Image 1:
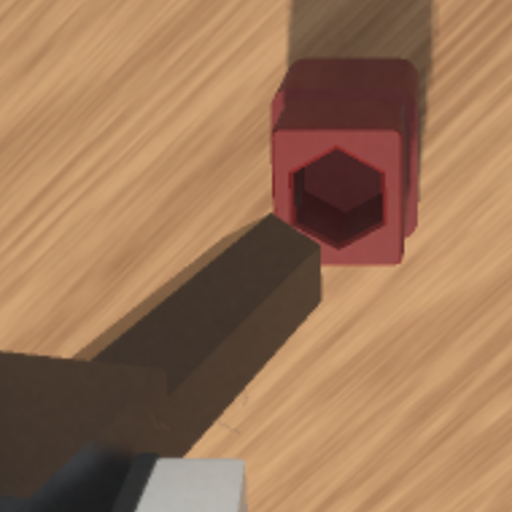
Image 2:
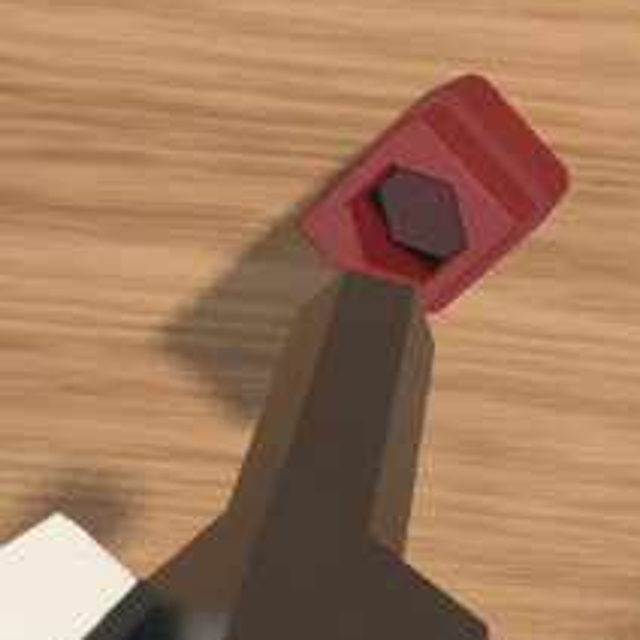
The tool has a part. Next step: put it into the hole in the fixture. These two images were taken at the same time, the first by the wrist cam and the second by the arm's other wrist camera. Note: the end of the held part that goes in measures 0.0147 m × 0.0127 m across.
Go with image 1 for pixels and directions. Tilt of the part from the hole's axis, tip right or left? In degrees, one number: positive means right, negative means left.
14
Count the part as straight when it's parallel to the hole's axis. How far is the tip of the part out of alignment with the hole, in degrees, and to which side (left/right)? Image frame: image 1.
14 degrees, right
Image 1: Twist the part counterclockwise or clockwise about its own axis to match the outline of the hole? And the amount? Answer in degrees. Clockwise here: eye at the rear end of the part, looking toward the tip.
0°
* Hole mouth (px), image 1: (337, 198)
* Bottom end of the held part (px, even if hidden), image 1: (275, 266)
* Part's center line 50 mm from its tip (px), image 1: (70, 459)
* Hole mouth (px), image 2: (406, 226)
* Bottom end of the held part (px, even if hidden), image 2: (368, 325)
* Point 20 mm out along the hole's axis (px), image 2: (363, 259)
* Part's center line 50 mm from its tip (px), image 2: (295, 616)
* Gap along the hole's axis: 30.2 mm
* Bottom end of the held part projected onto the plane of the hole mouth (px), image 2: (430, 264)
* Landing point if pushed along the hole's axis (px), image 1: (299, 191)
